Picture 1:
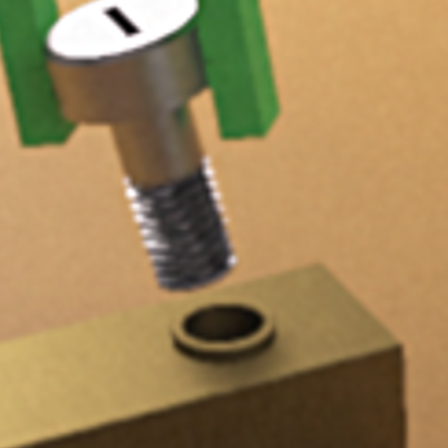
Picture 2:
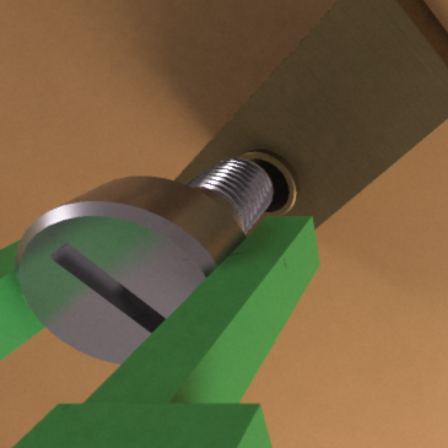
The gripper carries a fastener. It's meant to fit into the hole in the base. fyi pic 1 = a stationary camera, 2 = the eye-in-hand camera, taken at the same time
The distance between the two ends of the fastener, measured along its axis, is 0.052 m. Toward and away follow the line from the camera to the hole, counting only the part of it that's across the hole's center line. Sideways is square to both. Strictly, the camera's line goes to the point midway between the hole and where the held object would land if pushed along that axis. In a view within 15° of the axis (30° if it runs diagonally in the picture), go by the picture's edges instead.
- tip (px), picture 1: (197, 273)
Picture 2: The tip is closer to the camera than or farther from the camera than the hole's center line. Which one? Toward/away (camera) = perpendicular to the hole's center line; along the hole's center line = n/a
closer
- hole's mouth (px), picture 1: (223, 323)
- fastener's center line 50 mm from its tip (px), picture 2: (128, 290)
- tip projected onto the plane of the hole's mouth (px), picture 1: (201, 334)
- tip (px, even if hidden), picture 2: (242, 186)
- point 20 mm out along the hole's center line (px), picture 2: (220, 213)
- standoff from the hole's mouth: 12.9 mm
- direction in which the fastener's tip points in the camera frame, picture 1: [0.22, 0.89, 0.40]
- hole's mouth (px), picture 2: (262, 186)
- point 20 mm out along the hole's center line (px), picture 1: (217, 229)
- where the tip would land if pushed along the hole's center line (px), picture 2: (268, 170)
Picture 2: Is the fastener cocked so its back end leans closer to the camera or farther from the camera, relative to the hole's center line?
closer
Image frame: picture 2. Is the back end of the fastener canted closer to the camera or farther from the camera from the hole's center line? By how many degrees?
closer, 11°
